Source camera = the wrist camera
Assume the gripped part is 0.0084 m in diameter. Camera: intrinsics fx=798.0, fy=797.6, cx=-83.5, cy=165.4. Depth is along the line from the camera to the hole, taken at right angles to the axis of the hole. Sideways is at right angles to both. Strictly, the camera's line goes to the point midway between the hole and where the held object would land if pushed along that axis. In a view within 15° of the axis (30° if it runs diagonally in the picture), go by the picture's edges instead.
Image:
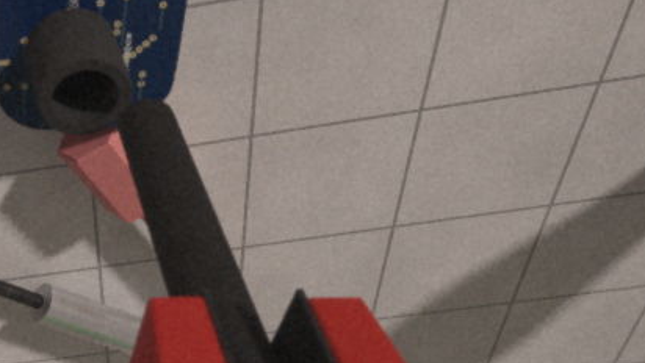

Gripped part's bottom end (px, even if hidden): [144, 118]
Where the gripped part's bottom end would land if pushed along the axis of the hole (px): [138, 102]
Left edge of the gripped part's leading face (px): [123, 125]
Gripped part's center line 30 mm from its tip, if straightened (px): [198, 264]

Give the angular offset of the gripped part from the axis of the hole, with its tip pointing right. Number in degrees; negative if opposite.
+0.5
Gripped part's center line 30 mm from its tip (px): [193, 255]

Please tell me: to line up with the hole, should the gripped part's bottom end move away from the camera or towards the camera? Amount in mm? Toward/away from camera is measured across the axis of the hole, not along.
Towards, 4.0 mm

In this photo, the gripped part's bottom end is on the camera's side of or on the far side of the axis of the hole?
Far side

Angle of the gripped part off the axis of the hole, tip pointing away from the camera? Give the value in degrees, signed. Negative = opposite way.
+3.2

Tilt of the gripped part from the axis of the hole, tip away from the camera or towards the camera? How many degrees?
Away, 3.2 degrees
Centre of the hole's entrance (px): [84, 98]
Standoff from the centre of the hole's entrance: 4.2 mm
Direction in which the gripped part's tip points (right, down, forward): [0.03, -0.59, 0.80]
